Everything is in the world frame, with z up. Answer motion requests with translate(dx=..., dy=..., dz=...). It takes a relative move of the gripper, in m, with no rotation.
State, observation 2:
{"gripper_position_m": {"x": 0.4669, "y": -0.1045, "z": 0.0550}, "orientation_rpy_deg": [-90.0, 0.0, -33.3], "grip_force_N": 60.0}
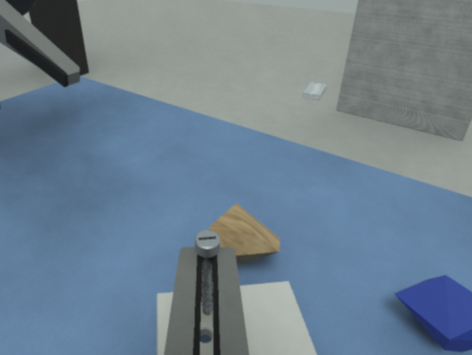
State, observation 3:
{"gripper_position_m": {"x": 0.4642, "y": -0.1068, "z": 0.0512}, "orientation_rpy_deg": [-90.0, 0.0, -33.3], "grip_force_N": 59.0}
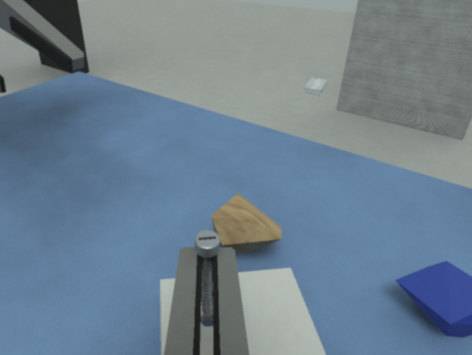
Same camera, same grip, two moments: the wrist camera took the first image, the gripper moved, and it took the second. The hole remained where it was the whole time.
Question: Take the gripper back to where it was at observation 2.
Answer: translate(dx=0.0027, dy=0.0023, dz=0.0038)
